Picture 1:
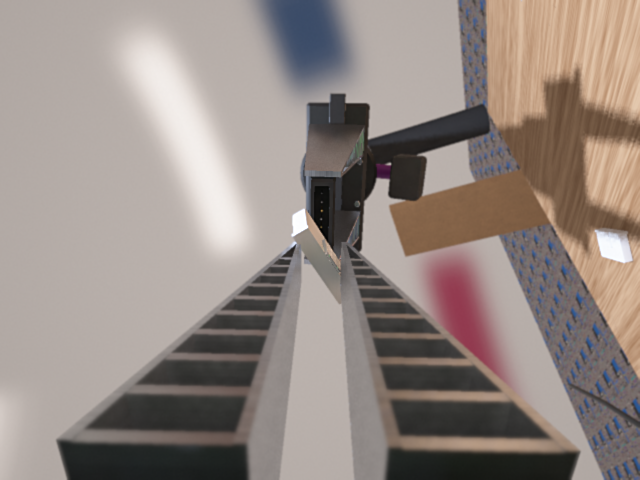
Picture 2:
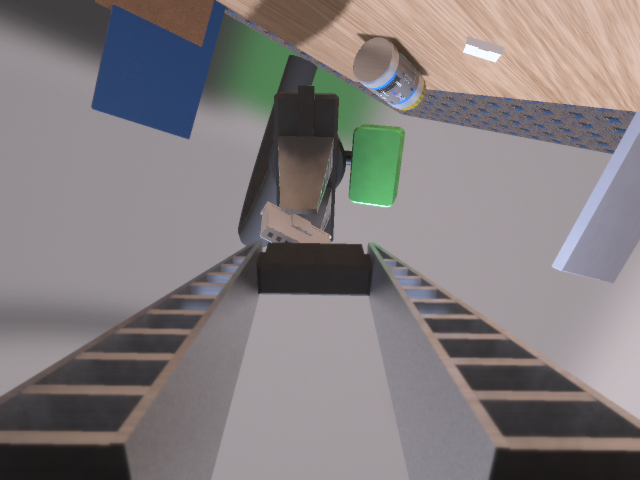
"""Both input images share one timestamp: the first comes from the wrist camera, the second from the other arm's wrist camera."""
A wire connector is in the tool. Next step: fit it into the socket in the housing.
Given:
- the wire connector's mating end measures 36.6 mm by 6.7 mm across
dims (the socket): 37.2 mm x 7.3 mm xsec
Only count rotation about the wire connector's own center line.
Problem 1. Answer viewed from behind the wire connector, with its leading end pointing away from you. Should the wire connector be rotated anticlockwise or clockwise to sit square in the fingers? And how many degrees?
clockwise, 31°

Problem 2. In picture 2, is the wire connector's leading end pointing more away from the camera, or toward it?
toward

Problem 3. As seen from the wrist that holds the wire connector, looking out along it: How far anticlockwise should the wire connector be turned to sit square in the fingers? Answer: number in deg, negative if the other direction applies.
-31

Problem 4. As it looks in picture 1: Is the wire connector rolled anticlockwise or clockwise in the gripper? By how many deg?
anticlockwise, 31°
